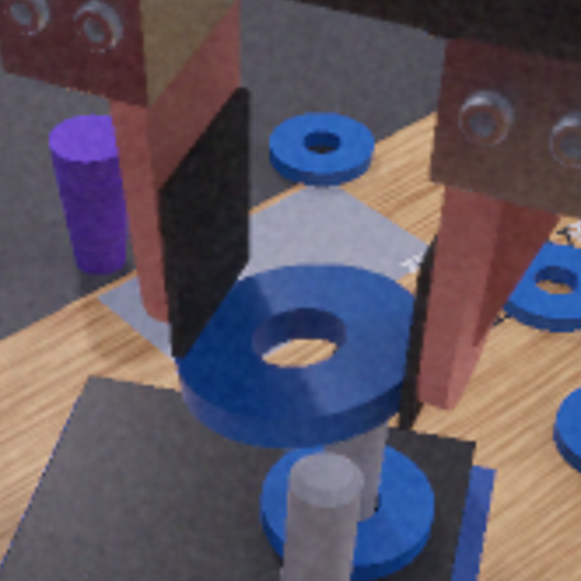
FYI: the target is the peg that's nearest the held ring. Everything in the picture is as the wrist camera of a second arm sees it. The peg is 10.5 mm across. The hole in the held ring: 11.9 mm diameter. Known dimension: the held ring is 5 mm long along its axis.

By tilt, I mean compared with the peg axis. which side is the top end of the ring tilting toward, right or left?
left
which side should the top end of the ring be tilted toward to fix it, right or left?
right
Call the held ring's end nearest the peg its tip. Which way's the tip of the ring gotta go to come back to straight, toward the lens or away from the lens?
Away
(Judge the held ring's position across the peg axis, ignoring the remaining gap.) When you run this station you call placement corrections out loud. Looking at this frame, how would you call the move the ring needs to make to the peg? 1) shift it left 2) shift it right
2
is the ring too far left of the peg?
yes
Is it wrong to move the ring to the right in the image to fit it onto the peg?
No
